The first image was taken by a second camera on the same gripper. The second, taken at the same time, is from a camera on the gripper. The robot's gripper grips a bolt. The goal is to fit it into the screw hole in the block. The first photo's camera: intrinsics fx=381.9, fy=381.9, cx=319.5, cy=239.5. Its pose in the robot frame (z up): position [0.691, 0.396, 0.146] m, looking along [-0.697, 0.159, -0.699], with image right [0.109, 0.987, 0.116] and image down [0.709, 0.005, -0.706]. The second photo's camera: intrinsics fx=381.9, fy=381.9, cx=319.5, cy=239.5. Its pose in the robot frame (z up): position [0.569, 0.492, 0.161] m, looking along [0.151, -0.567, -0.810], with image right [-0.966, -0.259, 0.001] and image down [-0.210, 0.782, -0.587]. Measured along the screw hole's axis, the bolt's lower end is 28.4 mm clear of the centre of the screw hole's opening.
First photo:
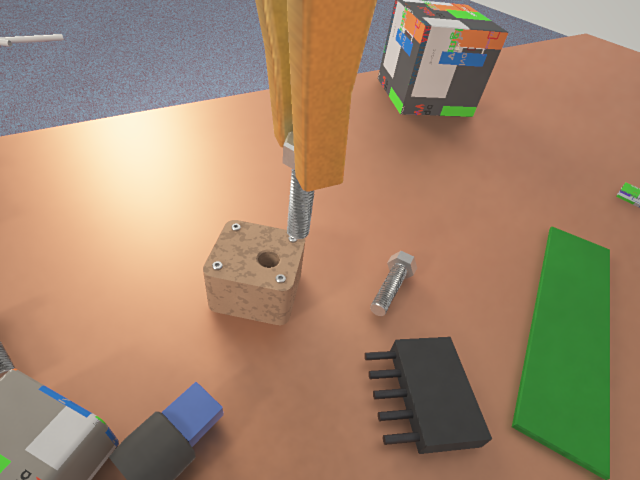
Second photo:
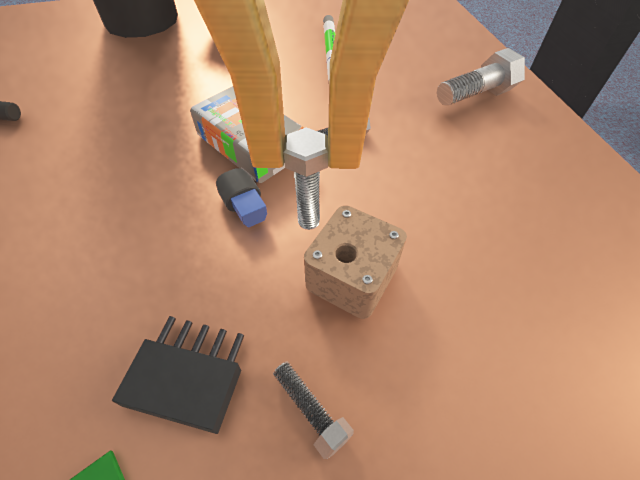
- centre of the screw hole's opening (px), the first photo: [268, 258]
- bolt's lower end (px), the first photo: [297, 232]
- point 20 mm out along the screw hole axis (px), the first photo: [270, 223]
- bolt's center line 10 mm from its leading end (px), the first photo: [300, 210]
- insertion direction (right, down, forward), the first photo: [-0.12, 0.71, 0.70]
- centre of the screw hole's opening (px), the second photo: [346, 253]
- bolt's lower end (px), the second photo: [308, 221]
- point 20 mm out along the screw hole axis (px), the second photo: [348, 224]
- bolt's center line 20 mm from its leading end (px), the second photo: [307, 182]
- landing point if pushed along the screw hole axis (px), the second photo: [310, 263]
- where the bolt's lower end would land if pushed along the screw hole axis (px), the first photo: [292, 282]
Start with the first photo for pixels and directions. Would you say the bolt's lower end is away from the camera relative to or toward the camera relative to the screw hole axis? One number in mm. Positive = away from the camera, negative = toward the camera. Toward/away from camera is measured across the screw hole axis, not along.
-12.4
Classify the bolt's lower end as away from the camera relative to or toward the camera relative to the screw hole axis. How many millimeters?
toward, 12.4 mm
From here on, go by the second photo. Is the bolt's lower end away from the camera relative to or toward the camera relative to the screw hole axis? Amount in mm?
toward, 6.1 mm
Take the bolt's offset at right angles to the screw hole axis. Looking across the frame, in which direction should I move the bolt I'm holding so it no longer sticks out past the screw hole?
To the right.
